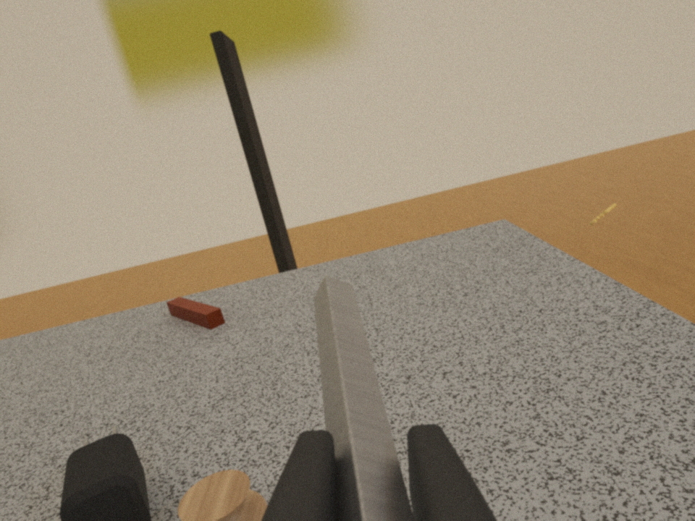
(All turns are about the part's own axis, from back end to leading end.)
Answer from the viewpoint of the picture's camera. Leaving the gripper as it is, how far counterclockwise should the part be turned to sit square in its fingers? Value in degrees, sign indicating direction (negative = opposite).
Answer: 28.8

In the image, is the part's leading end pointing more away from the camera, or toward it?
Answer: Away
